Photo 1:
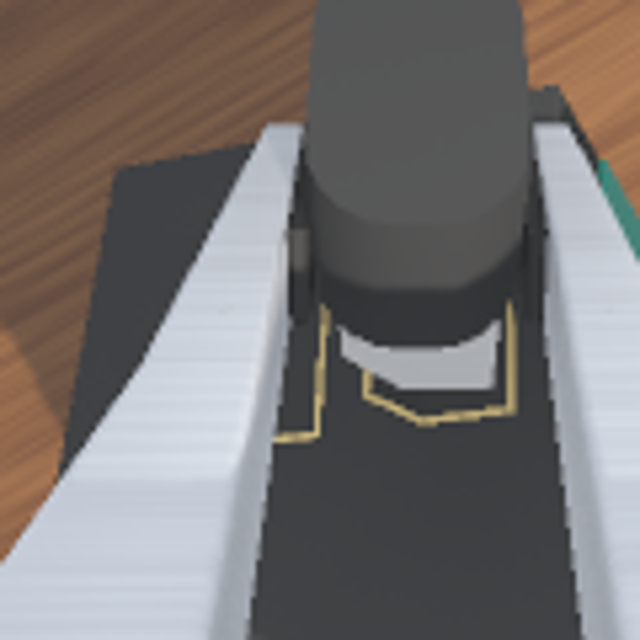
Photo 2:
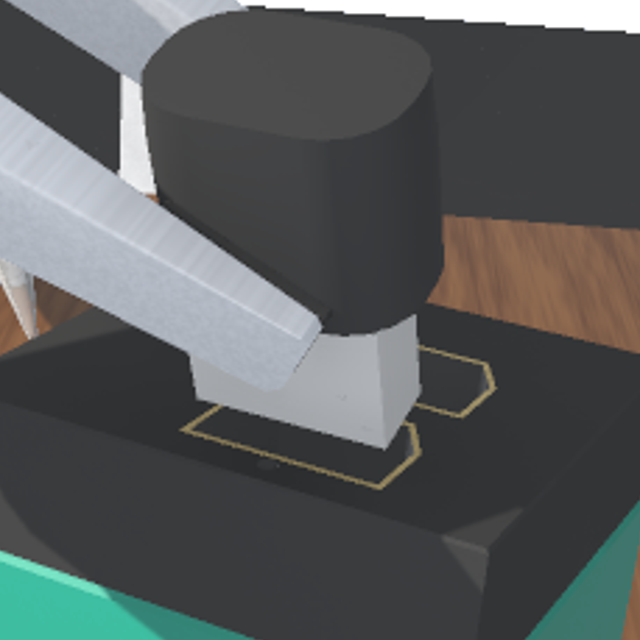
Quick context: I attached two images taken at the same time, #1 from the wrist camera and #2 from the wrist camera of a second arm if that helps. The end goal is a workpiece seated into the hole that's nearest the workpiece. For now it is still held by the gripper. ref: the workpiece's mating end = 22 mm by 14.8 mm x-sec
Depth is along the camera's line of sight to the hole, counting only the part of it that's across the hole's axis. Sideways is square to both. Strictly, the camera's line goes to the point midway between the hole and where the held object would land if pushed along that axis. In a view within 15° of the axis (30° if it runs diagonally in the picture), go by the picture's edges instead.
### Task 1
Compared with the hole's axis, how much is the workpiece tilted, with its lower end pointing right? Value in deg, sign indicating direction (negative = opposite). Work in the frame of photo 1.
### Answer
-16.9
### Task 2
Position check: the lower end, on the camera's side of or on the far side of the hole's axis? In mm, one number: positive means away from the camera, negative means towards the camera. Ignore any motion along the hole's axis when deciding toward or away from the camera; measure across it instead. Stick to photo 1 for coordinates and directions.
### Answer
0.1
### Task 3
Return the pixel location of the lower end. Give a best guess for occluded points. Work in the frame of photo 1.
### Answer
[417, 285]
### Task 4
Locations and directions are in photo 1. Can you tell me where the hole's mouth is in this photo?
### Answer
[438, 311]
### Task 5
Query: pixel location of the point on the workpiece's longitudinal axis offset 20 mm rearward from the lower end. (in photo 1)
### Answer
[418, 190]
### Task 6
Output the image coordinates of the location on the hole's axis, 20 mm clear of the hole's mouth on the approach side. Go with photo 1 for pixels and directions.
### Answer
[364, 228]
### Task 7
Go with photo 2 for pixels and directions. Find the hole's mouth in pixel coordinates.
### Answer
[313, 431]
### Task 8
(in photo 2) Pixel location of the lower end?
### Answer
[319, 379]
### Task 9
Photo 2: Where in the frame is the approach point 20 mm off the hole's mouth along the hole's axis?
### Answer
[329, 257]
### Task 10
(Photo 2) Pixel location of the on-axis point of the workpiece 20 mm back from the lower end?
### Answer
[302, 231]
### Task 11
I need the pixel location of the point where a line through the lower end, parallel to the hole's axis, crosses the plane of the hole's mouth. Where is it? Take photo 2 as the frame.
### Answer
[315, 432]
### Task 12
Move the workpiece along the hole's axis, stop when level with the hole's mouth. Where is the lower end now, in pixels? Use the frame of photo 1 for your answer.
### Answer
[438, 309]
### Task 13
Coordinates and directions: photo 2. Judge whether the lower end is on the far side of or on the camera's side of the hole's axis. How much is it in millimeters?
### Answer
0.1 mm to the camera's side
